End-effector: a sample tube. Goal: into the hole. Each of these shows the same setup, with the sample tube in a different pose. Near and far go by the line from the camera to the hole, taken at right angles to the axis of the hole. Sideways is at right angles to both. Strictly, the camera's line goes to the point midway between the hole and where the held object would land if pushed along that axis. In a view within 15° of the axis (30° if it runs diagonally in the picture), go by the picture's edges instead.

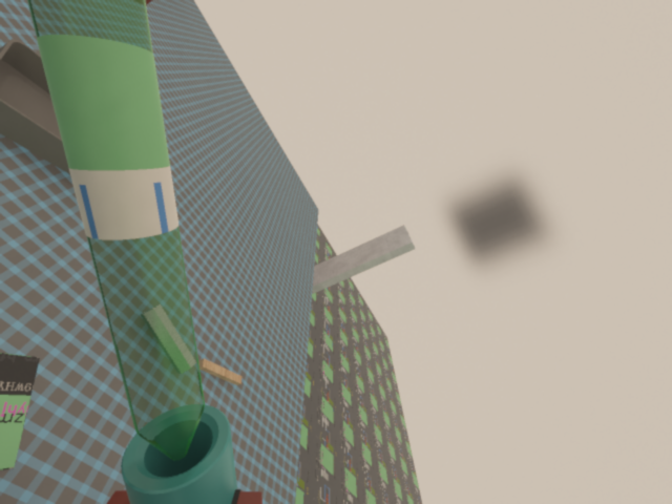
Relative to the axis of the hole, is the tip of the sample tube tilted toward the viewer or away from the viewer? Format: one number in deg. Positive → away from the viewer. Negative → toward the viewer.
0
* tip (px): (179, 453)
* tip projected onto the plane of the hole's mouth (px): (179, 454)

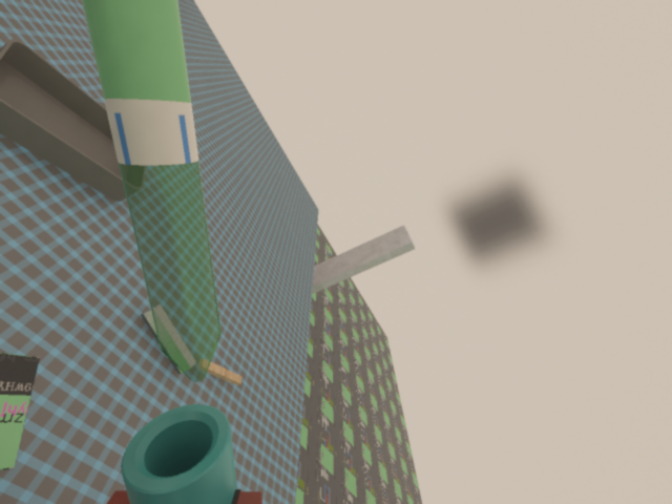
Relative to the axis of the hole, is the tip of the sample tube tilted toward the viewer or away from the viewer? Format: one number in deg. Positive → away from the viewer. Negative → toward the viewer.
+2
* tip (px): (198, 377)
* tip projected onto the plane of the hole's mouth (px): (203, 409)

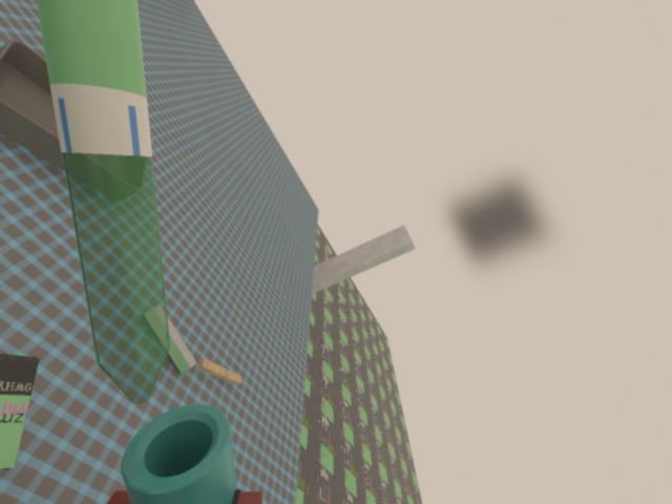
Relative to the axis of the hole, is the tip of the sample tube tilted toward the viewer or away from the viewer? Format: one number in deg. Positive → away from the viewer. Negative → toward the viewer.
-3
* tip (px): (141, 398)
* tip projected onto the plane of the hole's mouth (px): (150, 437)

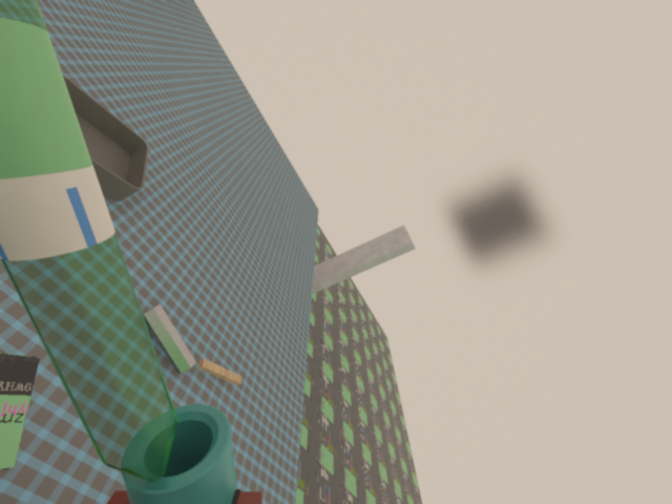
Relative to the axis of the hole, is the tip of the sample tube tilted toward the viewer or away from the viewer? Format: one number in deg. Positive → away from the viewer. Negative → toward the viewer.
0
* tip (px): (156, 473)
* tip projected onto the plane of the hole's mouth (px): (156, 474)

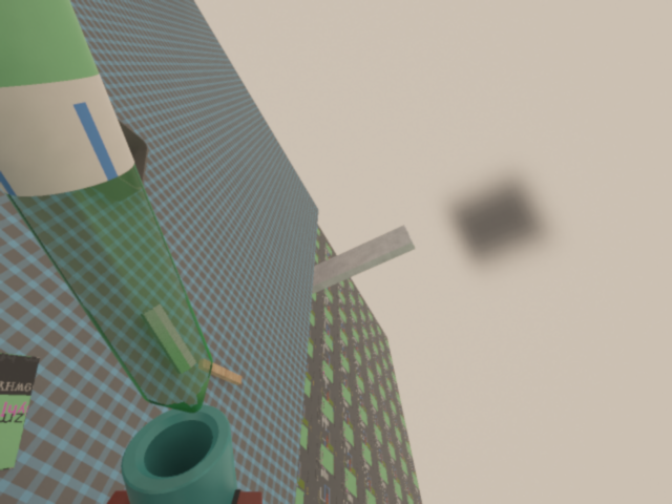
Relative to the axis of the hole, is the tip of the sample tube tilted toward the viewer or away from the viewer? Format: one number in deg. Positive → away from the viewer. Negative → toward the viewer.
+12
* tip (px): (194, 405)
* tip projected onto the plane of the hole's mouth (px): (201, 448)

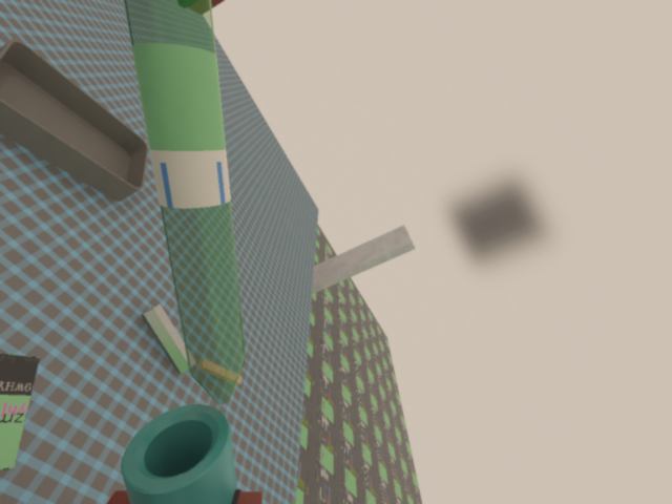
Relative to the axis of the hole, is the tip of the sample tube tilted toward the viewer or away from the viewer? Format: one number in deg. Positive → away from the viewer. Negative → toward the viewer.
+1
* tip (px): (223, 399)
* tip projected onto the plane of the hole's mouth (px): (224, 406)

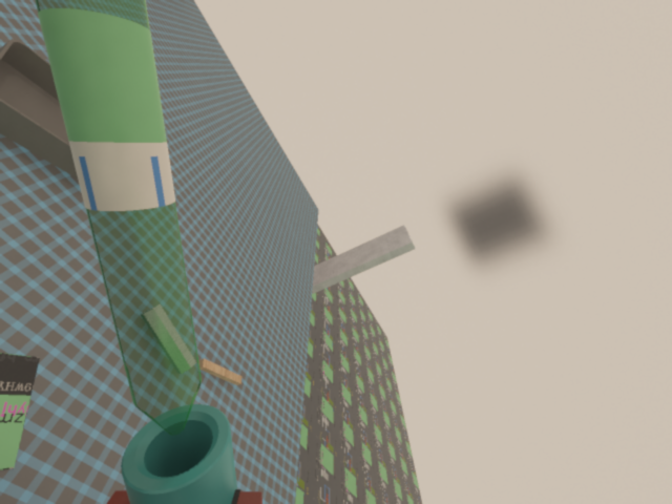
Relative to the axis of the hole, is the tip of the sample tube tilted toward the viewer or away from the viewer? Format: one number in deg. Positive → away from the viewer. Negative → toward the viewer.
0
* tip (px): (176, 429)
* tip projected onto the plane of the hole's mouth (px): (178, 441)

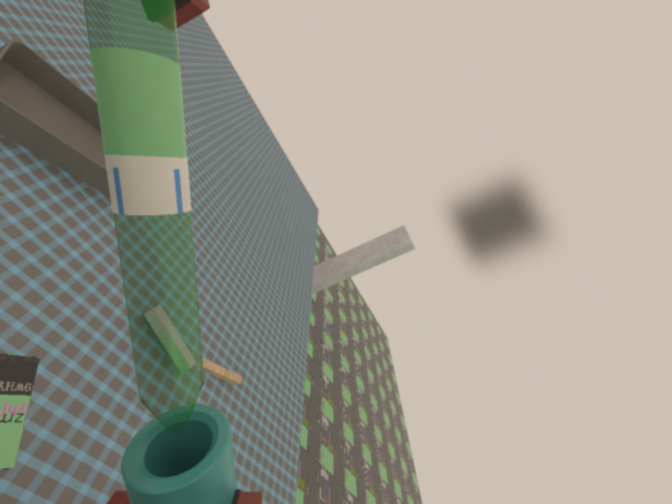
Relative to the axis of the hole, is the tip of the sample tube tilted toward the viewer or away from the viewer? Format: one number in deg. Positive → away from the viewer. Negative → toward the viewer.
-4
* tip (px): (177, 429)
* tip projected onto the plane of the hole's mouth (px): (178, 433)
